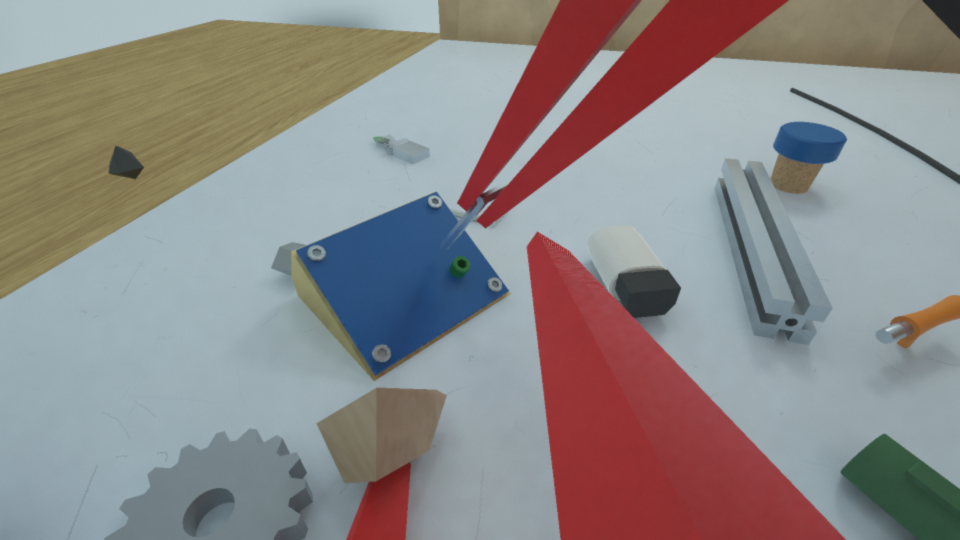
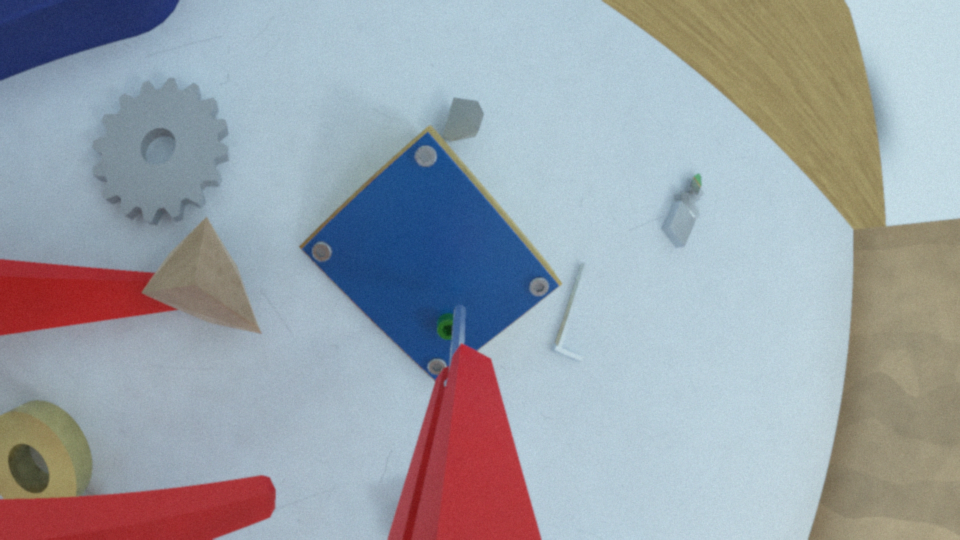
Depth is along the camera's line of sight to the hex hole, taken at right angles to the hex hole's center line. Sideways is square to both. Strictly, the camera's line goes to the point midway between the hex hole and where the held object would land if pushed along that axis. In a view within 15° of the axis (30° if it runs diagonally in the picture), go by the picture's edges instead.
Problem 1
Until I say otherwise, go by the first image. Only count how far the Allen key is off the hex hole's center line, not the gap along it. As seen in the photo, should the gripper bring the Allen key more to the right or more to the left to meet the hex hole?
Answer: It should bring it more to the right.
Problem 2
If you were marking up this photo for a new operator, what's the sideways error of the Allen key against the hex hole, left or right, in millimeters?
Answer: Left, 10.2 mm
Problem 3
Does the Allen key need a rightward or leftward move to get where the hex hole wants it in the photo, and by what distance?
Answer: Rightward, 10.2 mm
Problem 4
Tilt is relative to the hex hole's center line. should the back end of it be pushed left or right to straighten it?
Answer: left
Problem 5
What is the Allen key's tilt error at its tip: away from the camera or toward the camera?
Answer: The tip is off by 2° away from the camera.
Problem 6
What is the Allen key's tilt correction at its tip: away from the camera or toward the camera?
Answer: The tip needs 2° toward the camera.
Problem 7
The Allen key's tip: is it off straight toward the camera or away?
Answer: Away, by 2°.
